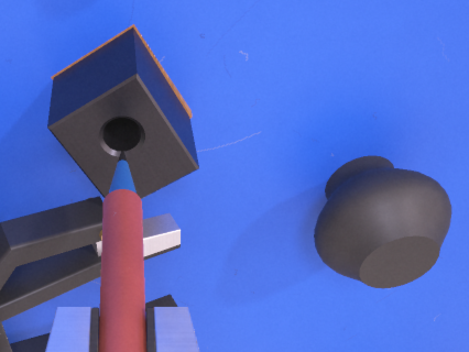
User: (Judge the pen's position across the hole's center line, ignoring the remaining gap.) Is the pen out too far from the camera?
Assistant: Yes
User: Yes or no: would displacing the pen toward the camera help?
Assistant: Yes
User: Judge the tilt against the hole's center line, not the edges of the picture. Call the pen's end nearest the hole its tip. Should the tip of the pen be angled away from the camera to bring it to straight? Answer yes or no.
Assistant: yes
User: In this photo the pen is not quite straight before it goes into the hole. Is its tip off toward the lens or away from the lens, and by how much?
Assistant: Toward the lens, 3°
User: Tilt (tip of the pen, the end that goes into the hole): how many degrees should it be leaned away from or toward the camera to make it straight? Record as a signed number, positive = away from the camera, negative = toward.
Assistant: 3°
